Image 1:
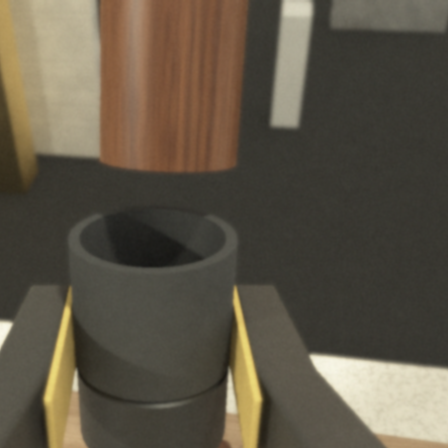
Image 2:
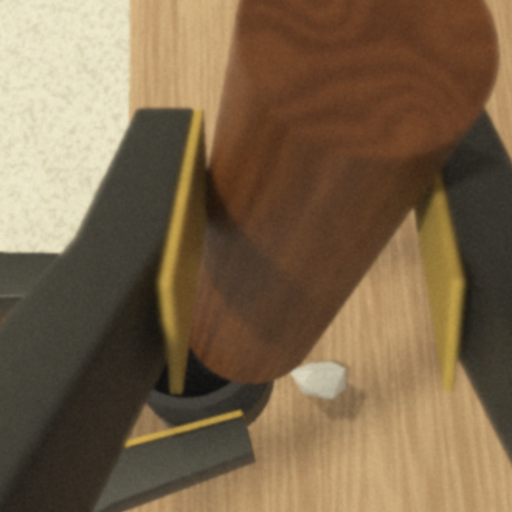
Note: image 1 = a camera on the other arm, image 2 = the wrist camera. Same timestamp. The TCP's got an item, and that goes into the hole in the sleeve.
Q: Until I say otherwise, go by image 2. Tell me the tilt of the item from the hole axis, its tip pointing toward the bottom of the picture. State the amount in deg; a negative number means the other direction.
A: 1
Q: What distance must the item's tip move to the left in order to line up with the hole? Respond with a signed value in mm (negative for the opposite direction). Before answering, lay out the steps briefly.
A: Tip at [252, 313], hole at [189, 329]
Gap along the axis ≈ 7.8 mm
Pushed straight in, it lands at [254, 326]
Its miss has a component of 65.3 px to the right
Scale that way ≈ 6.54 px/mm
Offset = 65.3 / 6.54 = 10.0 mm
=> 10.0
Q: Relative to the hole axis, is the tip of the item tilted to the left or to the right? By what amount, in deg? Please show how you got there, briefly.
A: Tip at [252, 313]
50 mm back along its center line: [304, 188]
If it were straight, that would be at [225, 190]
The difference has a component of 79.2 px to the right
At about 9.77 px/mm, that's 79.2 / 9.77 = 8.1 mm
Its rear end leans asin(8.1 / 50) = 9° that way, so its tip points to the left
=> 9 degrees left
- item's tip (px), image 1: [167, 161]
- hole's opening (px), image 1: [152, 235]
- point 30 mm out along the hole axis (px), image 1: [152, 5]
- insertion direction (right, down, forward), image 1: [0.00, 0.87, 0.49]
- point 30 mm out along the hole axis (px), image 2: [163, 272]
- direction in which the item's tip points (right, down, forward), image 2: [-0.15, 0.41, 0.90]
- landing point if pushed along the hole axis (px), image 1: [167, 210]
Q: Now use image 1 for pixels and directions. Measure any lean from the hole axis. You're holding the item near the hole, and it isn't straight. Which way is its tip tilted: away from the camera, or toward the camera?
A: toward
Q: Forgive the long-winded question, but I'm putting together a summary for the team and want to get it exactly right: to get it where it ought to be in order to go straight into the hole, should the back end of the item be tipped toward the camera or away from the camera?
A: Toward
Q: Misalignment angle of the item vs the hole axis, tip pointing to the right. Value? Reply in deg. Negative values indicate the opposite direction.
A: -2
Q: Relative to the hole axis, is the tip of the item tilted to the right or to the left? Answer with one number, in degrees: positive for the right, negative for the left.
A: -2
